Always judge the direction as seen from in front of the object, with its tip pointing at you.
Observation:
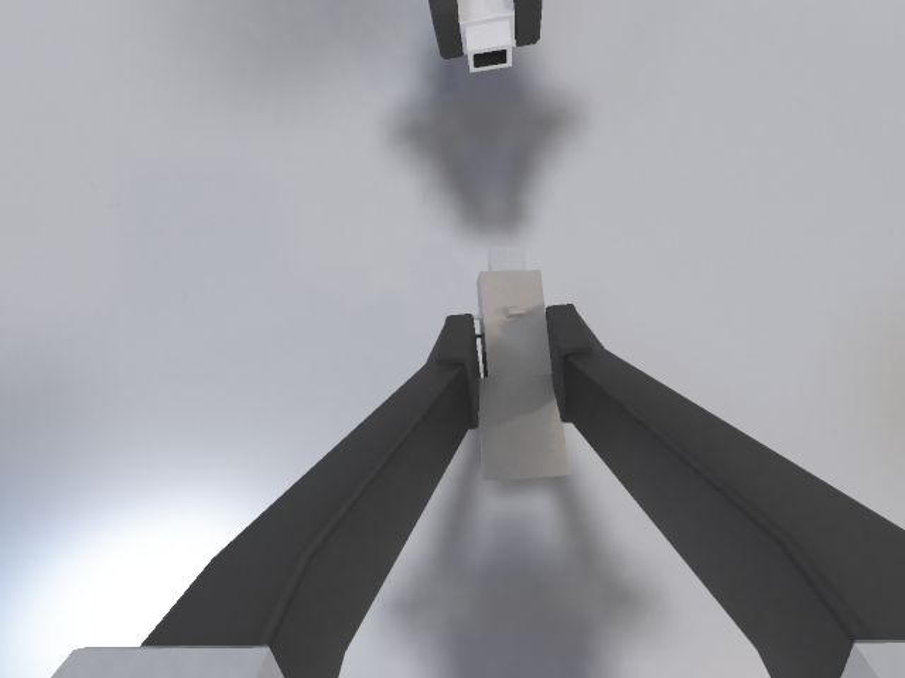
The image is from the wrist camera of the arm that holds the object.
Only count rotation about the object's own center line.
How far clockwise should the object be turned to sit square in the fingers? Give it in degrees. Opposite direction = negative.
12.6
